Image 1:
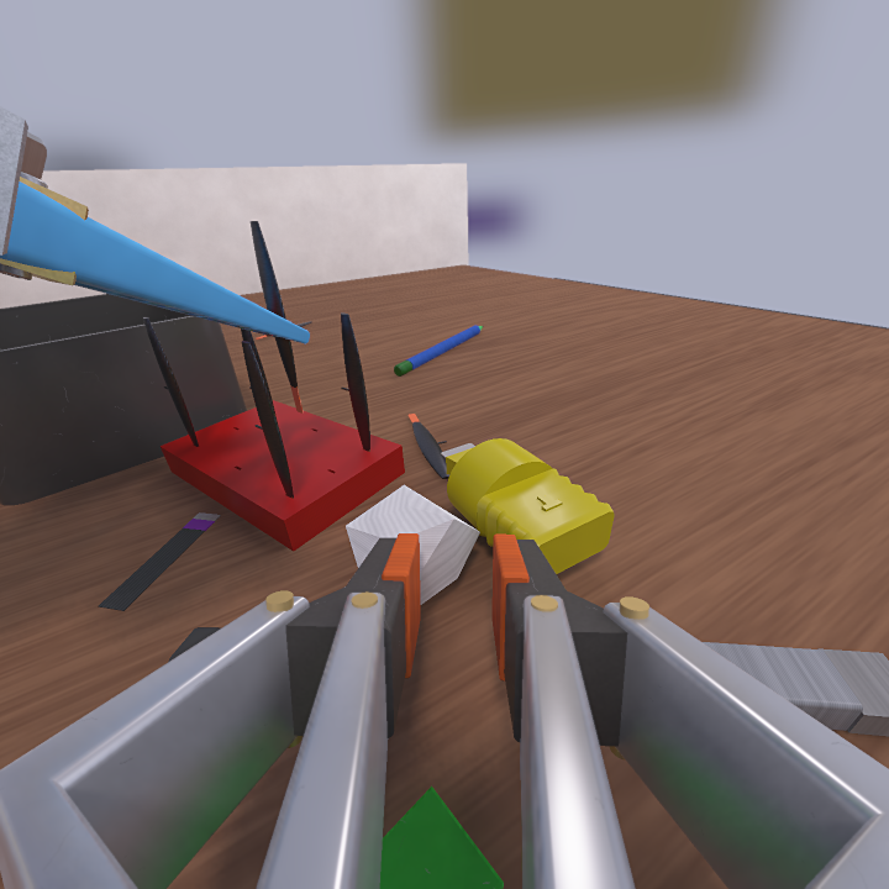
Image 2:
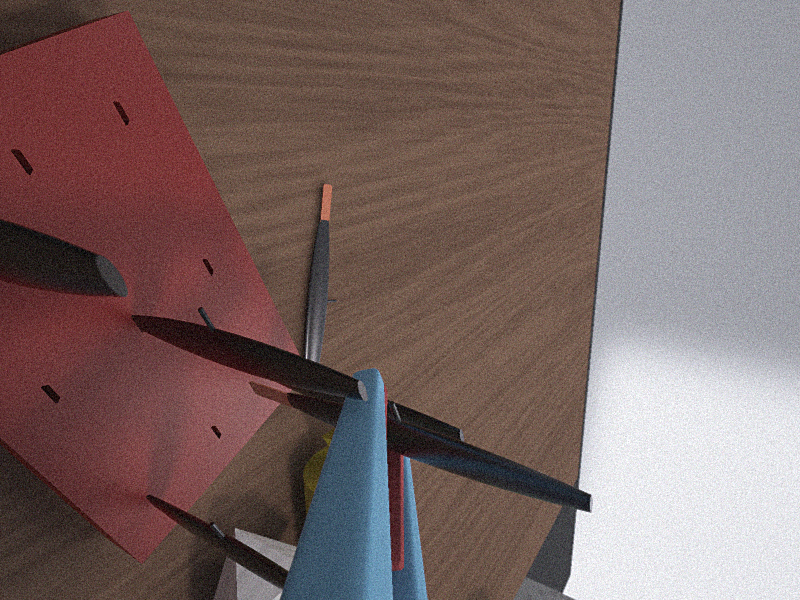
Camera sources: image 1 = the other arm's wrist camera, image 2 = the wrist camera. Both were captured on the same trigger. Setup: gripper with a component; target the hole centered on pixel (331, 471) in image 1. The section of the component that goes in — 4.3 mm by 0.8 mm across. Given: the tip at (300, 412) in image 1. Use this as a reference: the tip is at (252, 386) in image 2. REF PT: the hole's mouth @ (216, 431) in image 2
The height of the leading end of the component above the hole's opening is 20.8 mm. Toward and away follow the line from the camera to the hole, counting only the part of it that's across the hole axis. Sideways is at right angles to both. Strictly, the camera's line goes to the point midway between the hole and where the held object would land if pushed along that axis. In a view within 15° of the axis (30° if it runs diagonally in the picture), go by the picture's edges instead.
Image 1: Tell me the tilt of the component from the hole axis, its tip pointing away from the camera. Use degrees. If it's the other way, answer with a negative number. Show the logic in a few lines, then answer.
If it were straight, the component would be seen about 67° from end-on
It's seen about 67° from end-on
Its tail end leans 67 - 67 = 0°
So: 0
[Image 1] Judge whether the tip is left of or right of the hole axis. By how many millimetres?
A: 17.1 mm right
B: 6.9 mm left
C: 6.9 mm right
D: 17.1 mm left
B
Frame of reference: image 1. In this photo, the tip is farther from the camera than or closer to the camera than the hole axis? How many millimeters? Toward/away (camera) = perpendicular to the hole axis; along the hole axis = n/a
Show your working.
Image 1: tip at (300, 412), hole at (331, 471)
Image 2: tip at (252, 386), hole at (216, 431)
Let g be the gap along the axis, d the offset away from image 1's camera, and s the offset to the right in image 1
s ≈ -6.9 mm
In image 1 it looks 27.5 mm out along the axis: 0.86 g + 0.52 d + 0.01 s = 27.5
In image 2 it looks 2.3 mm out along the axis: 0.69 g - 0.42 d + 0.59 s = 2.3
Solving: g = 20.7 mm, d = 18.8 mm
So: farther, 18.8 mm
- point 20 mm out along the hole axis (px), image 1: (322, 429)
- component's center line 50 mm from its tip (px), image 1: (270, 289)
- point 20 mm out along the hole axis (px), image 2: (271, 455)
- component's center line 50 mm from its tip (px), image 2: (455, 457)
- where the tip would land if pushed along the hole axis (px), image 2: (193, 366)
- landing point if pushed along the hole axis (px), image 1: (310, 453)
